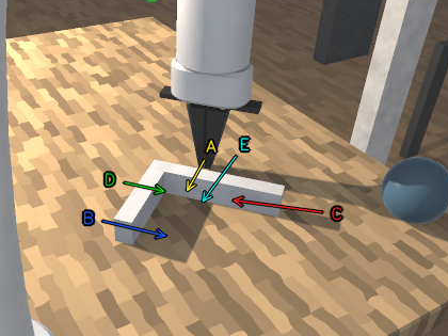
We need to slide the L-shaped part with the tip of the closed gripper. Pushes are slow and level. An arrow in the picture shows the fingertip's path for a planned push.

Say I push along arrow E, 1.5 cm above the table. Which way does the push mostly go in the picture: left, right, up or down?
down

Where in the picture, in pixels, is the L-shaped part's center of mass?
[187, 193]

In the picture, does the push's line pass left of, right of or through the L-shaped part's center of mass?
Right of it

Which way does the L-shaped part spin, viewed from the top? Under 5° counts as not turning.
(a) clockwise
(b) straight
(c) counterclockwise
a
